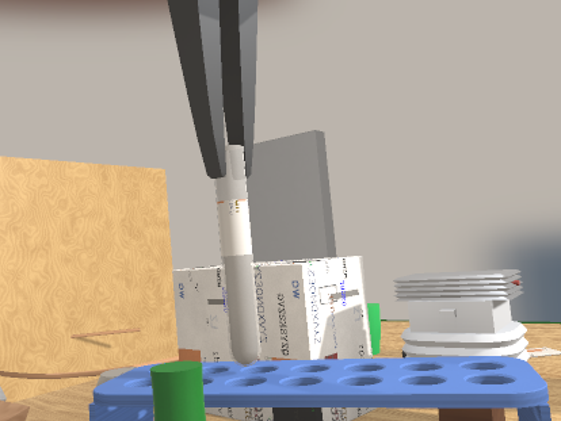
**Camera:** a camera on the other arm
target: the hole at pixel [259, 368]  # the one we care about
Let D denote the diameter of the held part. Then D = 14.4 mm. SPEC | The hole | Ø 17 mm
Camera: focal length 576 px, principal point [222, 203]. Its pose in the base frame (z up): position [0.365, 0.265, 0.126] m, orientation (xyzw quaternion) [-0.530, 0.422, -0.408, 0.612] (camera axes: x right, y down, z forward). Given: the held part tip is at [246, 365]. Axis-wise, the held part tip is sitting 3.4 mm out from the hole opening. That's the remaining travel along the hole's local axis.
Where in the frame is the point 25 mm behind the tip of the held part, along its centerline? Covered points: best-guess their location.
[241, 310]

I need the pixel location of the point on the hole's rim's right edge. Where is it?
[277, 367]

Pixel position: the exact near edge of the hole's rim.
[260, 372]

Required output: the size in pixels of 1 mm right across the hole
2.1

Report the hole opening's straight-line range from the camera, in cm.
28.2 cm

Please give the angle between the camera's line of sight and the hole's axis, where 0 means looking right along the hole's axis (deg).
78

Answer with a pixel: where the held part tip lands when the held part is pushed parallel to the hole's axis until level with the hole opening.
[246, 373]

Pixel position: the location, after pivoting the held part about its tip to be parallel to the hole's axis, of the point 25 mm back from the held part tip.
[241, 310]

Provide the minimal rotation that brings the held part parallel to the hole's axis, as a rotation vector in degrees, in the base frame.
[0, 0, 0]

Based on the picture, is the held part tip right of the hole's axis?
no

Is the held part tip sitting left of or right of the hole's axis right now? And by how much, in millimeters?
6 mm left

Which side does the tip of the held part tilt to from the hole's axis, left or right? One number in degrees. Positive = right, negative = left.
0

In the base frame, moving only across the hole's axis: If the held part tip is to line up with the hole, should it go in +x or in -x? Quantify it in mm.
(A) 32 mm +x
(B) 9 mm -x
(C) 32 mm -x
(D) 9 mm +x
D

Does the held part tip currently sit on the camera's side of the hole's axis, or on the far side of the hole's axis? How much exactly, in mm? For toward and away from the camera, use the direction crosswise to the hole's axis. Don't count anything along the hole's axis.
Hard to tell from this view: probably between 14 mm to the camera's side and 0 mm. I'd look again from closer, or from another side.

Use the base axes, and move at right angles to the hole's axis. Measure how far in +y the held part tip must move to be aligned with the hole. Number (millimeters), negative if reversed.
-4

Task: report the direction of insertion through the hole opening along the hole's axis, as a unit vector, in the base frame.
[0.00, 0.00, -1.00]
